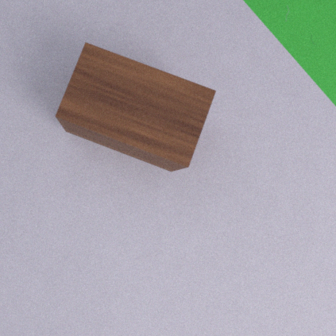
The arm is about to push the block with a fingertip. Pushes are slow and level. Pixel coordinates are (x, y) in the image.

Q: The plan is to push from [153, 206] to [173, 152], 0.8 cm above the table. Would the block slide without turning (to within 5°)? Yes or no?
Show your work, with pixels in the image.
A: In the image, it goes mostly up.
The center of mass is at [132, 113]. Projected to the push's height, it's at [130, 118].
The push's line passes right of the center of mass.
Pushing up, right of the center of mass, turns it counterclockwise.
Answer: No
